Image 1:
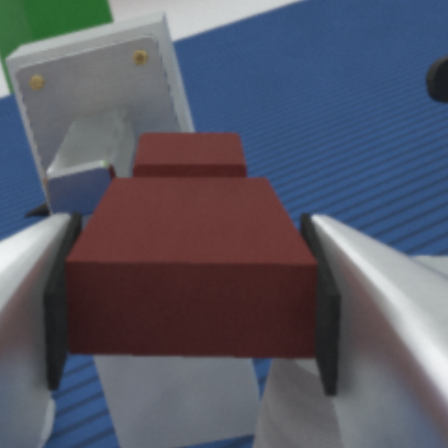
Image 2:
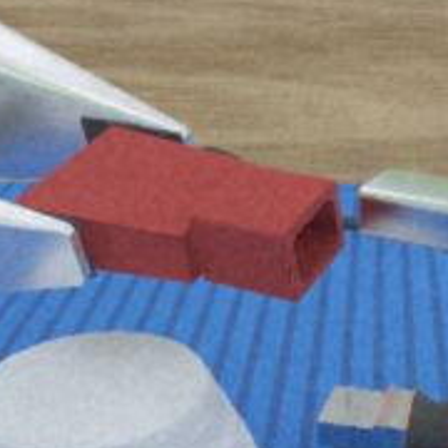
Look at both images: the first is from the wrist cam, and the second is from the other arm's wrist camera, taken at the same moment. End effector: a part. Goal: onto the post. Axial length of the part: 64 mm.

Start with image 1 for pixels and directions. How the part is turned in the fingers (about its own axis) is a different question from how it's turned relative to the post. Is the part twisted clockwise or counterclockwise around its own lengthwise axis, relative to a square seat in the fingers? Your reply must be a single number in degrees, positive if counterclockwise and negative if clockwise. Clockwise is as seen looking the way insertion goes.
0
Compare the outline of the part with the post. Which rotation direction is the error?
Clockwise
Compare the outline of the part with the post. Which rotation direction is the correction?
Counterclockwise
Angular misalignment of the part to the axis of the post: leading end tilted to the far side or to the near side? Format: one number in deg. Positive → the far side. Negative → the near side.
0
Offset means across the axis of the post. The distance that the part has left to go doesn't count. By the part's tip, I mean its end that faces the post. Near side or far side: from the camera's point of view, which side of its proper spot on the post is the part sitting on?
Near side
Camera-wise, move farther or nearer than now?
Farther
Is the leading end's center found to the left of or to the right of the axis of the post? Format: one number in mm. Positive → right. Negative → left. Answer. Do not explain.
+22.3
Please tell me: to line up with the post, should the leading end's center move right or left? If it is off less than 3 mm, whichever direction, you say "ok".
left
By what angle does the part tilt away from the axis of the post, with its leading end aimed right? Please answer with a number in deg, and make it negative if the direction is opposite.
0
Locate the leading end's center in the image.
[189, 170]
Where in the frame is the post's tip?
[82, 192]
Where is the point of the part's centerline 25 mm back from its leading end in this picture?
[189, 212]
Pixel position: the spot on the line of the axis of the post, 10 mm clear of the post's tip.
[76, 208]
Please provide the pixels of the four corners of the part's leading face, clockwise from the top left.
[139, 132], [240, 132], [239, 207], [140, 207]
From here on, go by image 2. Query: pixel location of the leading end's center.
[317, 240]
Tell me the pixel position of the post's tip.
[371, 200]
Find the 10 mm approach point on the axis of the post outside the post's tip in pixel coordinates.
[332, 193]
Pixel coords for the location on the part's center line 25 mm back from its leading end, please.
[214, 219]
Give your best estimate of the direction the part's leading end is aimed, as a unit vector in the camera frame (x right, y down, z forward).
[0.89, 0.20, -0.40]
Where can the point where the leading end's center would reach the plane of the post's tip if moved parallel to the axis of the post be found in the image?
[317, 241]
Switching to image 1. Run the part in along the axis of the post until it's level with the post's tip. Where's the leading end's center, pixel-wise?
[189, 170]
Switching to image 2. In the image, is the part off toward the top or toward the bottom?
Bottom
